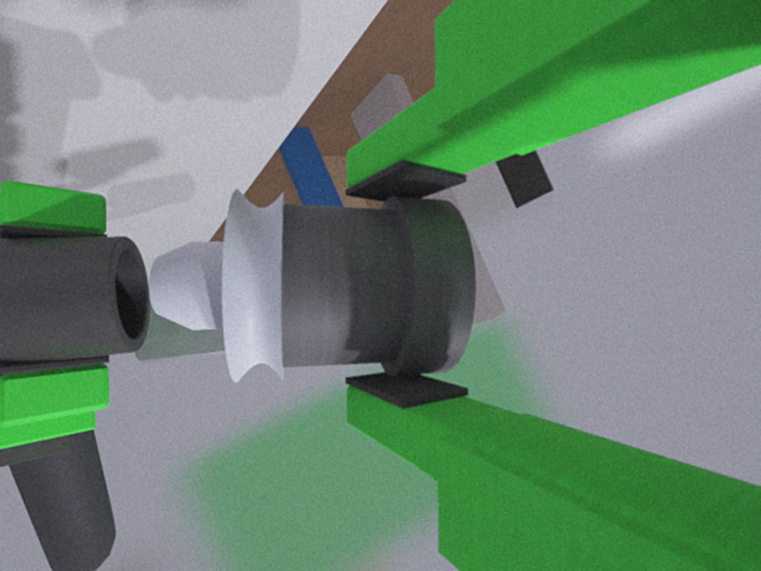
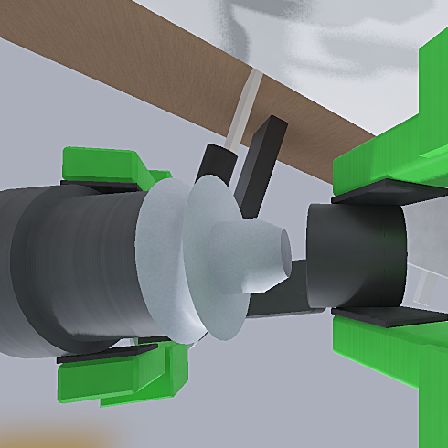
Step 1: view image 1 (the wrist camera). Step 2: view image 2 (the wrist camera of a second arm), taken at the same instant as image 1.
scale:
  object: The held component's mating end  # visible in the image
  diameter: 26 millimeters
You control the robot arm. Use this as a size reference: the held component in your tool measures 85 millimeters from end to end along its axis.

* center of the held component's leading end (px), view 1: (160, 285)
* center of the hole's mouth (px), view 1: (133, 294)
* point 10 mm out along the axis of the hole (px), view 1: (170, 291)
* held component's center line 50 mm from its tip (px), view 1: (333, 285)
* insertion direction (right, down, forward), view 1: [-0.95, 0.07, -0.31]
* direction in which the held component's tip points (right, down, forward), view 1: [-0.97, 0.00, -0.23]
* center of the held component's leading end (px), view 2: (286, 253)
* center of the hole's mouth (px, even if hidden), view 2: (310, 255)
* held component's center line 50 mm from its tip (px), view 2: (143, 264)
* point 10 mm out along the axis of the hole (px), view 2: (279, 255)
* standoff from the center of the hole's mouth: 8.8 mm
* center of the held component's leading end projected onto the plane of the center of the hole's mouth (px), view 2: (311, 253)
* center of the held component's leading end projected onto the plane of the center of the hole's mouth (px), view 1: (125, 287)
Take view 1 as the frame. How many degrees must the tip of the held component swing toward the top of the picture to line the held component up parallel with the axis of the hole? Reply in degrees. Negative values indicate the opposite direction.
-4
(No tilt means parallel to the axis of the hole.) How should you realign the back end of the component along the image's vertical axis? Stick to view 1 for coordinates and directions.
Tilt it up
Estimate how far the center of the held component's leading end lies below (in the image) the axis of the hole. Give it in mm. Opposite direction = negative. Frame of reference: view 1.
-2.1
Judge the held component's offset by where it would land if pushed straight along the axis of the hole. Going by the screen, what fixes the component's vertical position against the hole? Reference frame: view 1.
Bring it lower
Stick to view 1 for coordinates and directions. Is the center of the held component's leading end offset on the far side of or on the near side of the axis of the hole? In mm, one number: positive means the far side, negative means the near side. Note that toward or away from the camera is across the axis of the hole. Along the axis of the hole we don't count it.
-6.3
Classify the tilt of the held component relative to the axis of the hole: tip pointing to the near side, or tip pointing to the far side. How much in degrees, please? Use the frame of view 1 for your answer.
far side, 5°
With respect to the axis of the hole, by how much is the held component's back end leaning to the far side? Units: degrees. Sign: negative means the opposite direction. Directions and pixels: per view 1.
-5
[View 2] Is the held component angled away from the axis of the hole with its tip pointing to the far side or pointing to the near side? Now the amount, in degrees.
near side, 4°
